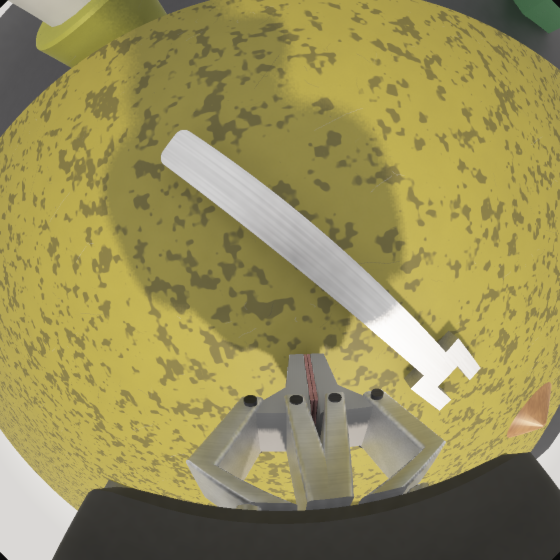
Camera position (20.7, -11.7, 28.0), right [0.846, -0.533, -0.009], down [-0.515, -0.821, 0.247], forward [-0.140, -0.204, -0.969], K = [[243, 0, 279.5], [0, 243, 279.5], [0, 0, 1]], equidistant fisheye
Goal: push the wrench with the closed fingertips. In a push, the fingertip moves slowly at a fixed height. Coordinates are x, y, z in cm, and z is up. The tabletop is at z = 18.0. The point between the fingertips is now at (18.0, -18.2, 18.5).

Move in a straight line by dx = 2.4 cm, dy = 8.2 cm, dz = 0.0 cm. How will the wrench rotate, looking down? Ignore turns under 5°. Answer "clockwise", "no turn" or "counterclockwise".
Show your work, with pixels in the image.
The push goes from (305, 373) to (252, 188).
In the image, it goes mostly up.
The center of mass is at (372, 304).
The push's line passes left of the center of mass.
Pushing up, left of the center of mass, turns it clockwise.
Answer: clockwise
